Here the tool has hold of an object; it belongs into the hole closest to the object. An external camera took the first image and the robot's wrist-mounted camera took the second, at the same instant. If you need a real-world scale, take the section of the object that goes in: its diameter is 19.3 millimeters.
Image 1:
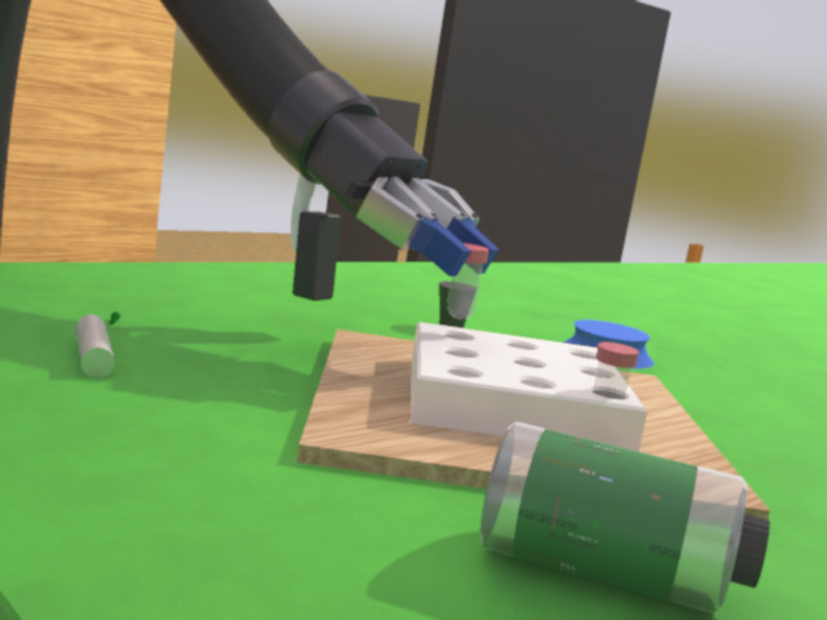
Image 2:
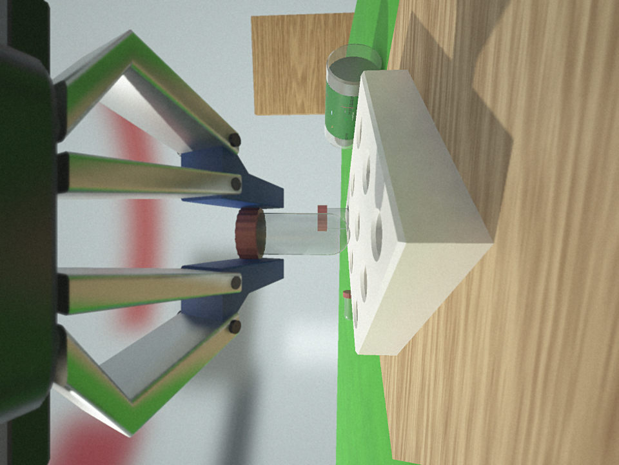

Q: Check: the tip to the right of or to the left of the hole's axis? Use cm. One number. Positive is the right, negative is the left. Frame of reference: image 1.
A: -0.05
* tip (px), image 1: (459, 318)
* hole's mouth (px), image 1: (457, 335)
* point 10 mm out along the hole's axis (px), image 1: (459, 321)
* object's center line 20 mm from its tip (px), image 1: (464, 289)
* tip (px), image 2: (349, 234)
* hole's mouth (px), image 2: (375, 234)
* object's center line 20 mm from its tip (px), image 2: (306, 234)
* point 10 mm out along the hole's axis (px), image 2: (353, 234)
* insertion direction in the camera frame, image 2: [1.00, 0.00, -0.05]
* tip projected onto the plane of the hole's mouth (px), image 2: (376, 234)
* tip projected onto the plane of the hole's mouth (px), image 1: (456, 335)
